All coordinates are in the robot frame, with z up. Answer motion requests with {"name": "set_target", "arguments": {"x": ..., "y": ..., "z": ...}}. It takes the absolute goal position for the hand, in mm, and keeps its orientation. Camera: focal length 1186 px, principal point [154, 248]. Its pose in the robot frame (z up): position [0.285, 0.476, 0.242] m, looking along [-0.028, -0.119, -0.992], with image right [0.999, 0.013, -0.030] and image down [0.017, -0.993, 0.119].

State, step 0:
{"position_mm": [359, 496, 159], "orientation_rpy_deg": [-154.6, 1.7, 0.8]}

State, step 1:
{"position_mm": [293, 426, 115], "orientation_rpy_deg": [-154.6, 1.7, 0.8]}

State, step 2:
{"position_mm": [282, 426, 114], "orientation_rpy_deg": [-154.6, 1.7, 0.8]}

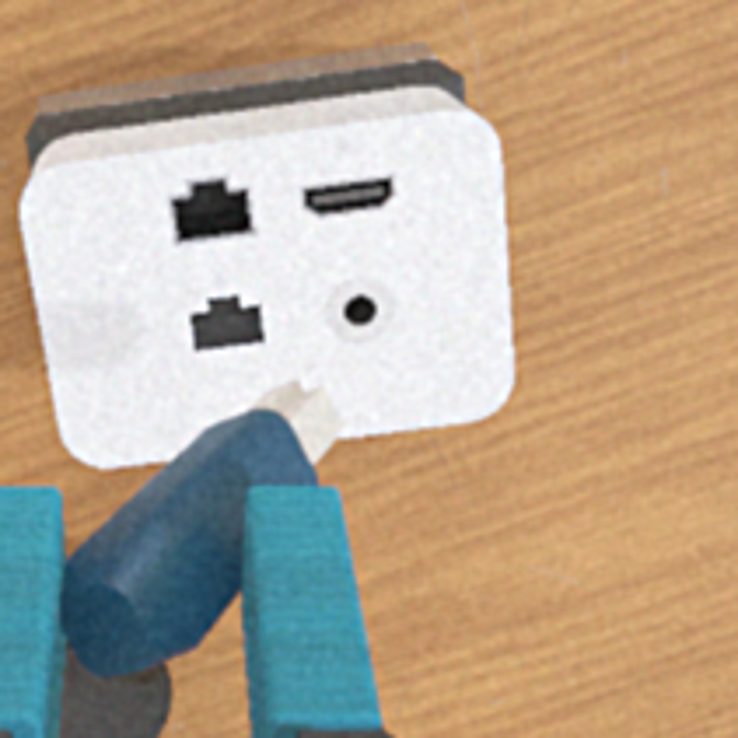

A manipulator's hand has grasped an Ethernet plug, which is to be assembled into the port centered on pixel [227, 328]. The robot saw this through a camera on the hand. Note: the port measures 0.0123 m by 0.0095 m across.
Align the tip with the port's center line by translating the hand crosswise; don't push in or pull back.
{"name": "set_target", "arguments": {"x": 273, "y": 428, "z": 115}}
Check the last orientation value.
[-154.6, 1.7, 0.8]
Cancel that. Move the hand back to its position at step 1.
{"name": "set_target", "arguments": {"x": 293, "y": 426, "z": 115}}
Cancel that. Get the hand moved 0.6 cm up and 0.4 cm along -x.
{"name": "set_target", "arguments": {"x": 278, "y": 426, "z": 120}}
